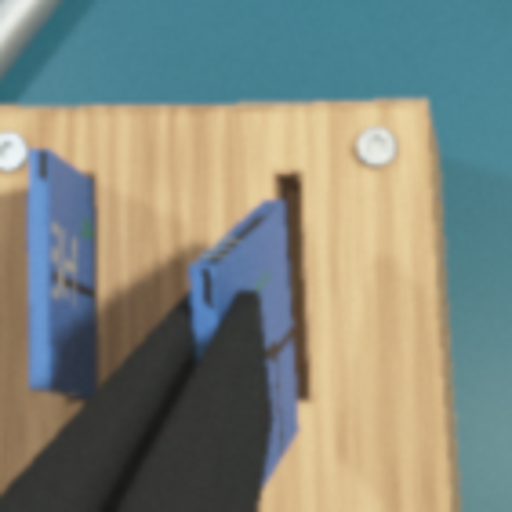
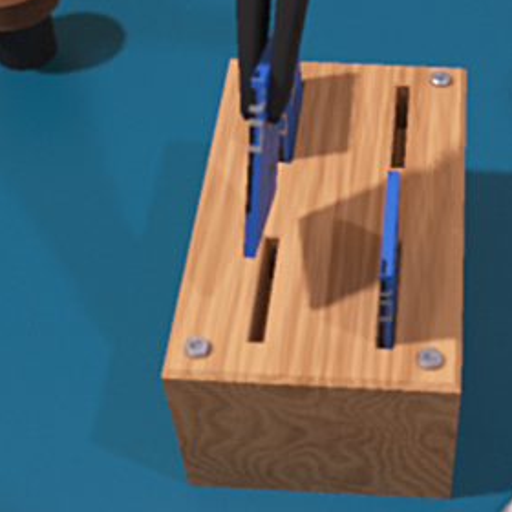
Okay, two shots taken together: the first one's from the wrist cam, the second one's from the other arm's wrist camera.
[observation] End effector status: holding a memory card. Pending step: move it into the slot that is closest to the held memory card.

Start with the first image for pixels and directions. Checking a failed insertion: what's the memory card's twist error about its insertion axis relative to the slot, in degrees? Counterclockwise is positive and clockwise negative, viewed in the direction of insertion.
-2°
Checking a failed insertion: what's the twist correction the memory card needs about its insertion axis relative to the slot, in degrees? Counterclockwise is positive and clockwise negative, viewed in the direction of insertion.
2°
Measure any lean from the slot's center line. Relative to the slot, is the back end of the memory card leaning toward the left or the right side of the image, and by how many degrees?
Toward the left side, 3 degrees
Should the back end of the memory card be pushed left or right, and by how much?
Right, 3°
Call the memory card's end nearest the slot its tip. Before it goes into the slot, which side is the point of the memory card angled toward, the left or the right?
It's angled toward the right.
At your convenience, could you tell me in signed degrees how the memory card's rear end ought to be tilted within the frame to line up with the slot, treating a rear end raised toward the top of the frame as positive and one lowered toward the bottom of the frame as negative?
+19°
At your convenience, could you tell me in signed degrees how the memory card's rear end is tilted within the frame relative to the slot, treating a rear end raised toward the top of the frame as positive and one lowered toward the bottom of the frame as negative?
-19°
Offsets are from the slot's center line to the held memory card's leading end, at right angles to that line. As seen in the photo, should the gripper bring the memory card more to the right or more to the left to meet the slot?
It should bring it more to the left.
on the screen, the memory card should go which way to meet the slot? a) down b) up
b
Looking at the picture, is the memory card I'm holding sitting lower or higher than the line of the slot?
lower
